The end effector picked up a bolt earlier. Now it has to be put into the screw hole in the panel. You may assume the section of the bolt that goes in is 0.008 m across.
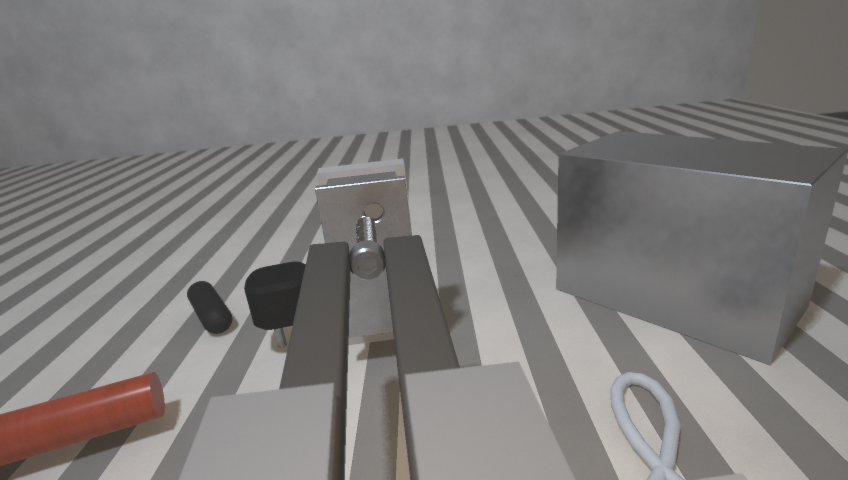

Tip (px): (365,224)
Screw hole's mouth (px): (373,212)
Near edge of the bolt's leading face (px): (365,215)
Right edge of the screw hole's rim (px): (383,213)
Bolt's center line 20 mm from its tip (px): (366,244)
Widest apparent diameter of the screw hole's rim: 19 px
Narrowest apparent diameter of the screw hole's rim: 18 px
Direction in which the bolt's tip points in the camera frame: [-0.12, -0.41, 0.90]
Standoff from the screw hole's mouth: 9.9 mm
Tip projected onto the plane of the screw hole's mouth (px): (366,216)
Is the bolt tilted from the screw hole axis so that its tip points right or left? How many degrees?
1° left
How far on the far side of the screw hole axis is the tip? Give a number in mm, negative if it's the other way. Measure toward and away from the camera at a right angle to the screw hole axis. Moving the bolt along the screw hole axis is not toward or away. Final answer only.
+1.6
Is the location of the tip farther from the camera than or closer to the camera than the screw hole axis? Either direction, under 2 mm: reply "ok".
ok
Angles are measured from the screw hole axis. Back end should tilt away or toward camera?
toward
